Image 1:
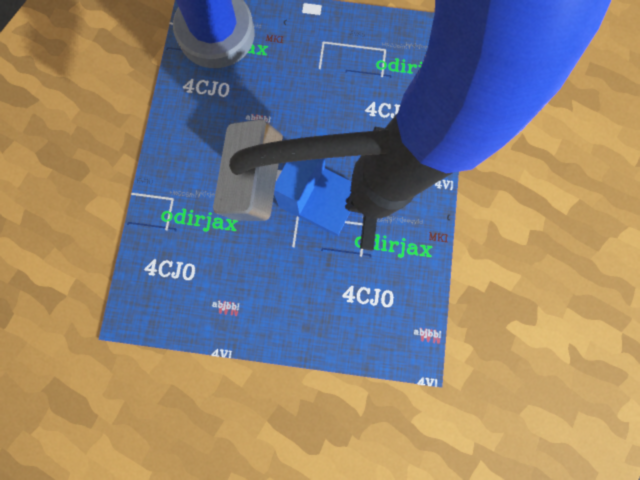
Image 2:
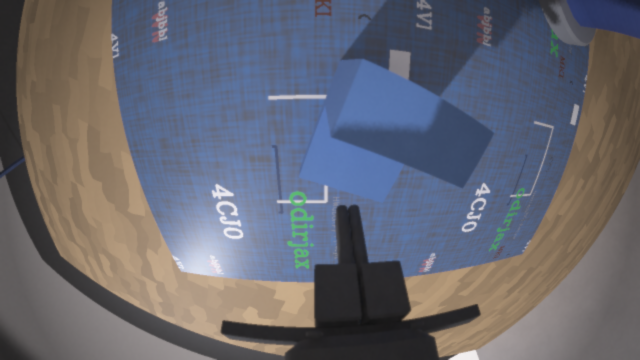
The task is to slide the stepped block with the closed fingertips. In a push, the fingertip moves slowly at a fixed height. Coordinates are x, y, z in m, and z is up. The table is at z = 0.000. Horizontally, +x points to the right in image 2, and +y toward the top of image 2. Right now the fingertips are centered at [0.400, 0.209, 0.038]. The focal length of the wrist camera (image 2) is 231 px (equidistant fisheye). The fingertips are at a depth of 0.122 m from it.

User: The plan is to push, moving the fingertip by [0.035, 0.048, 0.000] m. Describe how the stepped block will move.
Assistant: It slides, and turns counterclockwise by about 25° (seen from above).

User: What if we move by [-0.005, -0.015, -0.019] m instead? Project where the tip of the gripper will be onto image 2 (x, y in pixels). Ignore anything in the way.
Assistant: [333, 215]

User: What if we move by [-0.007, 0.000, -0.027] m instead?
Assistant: [331, 189]

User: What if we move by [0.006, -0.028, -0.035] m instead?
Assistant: [347, 216]

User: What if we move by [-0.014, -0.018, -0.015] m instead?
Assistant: [320, 224]

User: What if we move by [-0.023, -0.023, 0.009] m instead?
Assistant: [305, 257]
